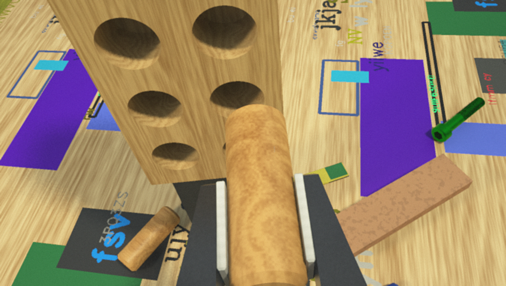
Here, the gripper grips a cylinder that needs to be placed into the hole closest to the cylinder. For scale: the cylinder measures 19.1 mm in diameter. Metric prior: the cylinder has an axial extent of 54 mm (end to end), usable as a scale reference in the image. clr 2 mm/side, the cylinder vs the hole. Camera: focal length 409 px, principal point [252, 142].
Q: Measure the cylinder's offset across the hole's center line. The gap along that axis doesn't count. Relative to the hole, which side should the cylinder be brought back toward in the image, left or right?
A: Left
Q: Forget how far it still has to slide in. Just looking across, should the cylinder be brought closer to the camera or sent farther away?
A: closer
